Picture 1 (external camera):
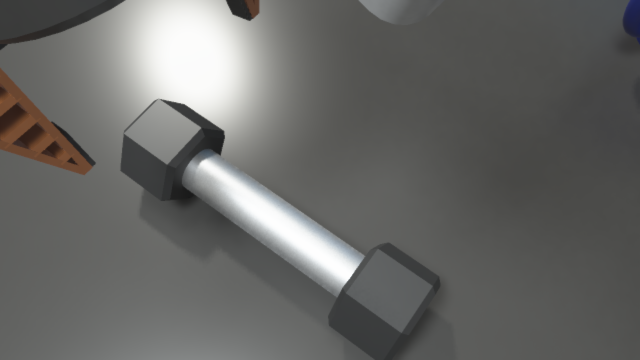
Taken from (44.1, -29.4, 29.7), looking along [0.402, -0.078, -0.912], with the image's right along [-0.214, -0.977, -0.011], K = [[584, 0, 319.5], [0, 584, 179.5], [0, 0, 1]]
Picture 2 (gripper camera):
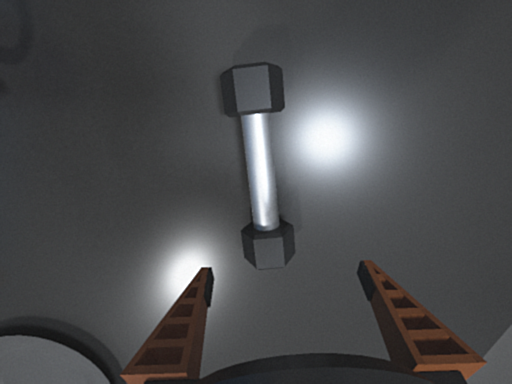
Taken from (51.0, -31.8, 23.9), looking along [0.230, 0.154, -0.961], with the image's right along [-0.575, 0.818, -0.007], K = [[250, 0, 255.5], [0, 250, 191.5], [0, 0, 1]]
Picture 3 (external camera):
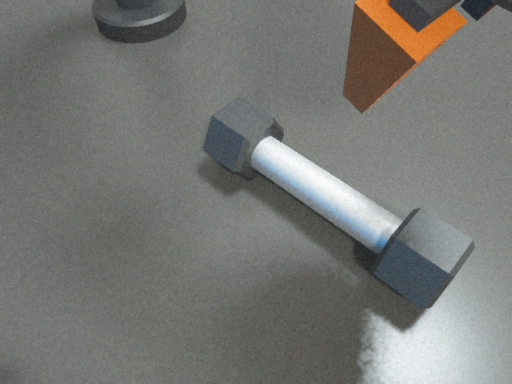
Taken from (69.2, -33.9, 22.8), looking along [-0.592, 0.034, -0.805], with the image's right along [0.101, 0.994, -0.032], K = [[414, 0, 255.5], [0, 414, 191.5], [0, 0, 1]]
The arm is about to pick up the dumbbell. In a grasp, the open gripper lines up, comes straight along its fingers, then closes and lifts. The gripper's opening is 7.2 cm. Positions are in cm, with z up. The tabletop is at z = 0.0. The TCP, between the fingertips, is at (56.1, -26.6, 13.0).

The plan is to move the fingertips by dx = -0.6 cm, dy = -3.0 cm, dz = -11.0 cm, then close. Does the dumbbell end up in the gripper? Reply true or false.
true

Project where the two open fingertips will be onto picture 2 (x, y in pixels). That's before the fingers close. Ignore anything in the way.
(209, 179) and (289, 175)
